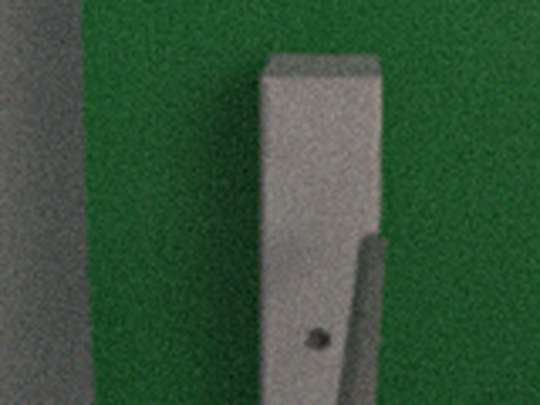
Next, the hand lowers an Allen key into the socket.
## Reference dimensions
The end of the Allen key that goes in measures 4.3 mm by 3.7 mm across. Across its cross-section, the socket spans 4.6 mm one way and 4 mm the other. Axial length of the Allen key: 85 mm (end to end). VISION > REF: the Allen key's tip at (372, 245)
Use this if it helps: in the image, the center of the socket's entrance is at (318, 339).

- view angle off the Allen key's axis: 20°
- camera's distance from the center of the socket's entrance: 19.0 cm
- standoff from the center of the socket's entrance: 19.0 mm
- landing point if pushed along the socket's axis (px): (370, 208)
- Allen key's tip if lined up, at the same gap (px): (313, 388)

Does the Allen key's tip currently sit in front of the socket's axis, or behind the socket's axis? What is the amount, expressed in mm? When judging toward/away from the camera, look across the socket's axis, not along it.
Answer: in front, 23.3 mm

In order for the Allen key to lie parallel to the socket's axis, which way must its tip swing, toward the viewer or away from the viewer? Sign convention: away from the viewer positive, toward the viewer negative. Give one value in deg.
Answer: 1

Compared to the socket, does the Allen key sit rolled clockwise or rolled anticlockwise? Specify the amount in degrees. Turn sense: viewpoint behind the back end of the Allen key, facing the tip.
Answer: Unclear from this view: somewhere between 30° clockwise and 4° anticlockwise. A closer look or another angle would help.
